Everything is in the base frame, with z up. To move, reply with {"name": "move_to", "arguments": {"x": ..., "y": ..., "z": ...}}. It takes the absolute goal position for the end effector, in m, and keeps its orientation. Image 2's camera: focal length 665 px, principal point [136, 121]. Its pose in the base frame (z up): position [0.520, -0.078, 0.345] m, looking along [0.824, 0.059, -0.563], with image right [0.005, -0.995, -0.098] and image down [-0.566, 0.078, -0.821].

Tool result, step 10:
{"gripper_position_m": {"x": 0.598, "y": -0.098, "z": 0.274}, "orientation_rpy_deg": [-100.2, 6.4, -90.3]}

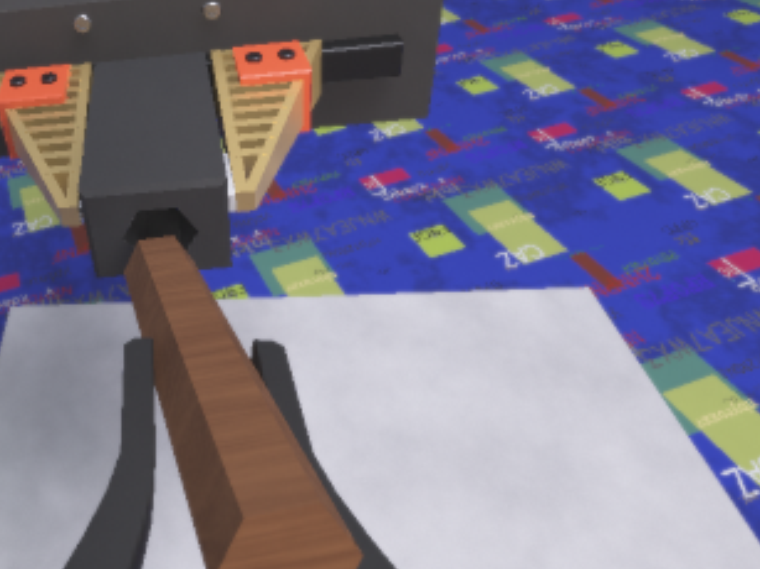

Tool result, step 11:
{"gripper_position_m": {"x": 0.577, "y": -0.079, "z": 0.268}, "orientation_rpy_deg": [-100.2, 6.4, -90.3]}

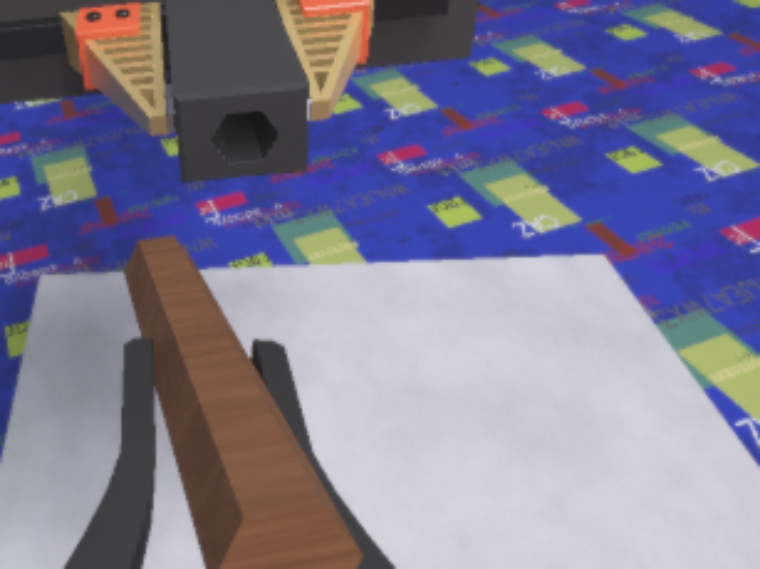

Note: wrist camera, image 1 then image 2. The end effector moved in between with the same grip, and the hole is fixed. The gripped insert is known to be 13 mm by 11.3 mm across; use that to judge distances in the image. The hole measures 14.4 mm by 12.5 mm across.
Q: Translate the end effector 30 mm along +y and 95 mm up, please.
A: {"name": "move_to", "arguments": {"x": 0.577, "y": -0.049, "z": 0.363}}

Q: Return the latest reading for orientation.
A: [-100.2, 6.4, -90.3]
